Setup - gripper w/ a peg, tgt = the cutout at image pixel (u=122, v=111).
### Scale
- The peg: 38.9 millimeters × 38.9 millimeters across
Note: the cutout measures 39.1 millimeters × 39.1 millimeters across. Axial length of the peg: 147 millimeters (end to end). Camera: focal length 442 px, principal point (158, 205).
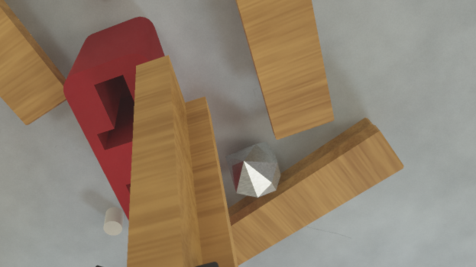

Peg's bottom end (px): (164, 92)
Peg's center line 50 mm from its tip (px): (167, 150)
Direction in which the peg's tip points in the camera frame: [-0.01, -0.70, 0.72]
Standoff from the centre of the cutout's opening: 11.6 mm
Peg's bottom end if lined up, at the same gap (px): (120, 120)
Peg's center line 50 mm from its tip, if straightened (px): (164, 138)
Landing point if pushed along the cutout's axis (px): (164, 84)
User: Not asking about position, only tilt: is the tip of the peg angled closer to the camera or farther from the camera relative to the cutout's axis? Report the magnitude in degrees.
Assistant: Closer, 7 degrees
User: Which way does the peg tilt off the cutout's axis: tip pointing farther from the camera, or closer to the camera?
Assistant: Closer
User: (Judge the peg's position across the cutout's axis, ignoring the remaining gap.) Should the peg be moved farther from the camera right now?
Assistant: Yes
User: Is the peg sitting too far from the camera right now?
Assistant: No
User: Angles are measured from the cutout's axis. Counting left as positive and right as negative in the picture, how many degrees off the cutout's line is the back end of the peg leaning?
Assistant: -2°
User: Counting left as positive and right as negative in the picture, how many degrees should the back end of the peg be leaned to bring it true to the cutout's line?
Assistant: 2°
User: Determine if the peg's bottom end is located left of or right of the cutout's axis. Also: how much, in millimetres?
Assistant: Right, 21.9 mm
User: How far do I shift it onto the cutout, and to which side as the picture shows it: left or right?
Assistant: 21.9 mm to the left
